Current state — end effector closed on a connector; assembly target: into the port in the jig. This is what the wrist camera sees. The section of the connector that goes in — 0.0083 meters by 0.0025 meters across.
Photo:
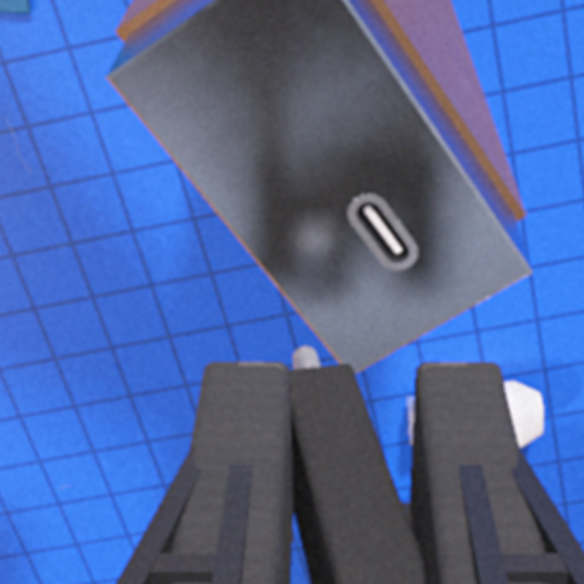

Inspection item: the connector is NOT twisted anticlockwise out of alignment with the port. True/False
True
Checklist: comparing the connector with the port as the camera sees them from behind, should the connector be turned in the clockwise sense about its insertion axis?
No
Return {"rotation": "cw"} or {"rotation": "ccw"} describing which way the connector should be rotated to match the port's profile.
{"rotation": "ccw"}
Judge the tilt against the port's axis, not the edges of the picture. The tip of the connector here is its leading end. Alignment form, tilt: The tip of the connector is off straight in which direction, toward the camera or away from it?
The tip is off straight by 2° toward the camera.
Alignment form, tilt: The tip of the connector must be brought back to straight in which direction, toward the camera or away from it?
The tip must be brought back 2° away from the camera.
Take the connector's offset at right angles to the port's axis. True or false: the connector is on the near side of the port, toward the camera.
False
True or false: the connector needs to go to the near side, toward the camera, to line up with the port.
True
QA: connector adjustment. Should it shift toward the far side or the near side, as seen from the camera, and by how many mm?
Near side, 11 mm
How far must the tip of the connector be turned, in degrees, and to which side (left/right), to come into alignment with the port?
11 degrees, right
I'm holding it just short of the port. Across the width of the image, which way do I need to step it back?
To the right.
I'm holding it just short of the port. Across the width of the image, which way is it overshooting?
To the left.
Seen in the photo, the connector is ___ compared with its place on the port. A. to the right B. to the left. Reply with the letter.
B
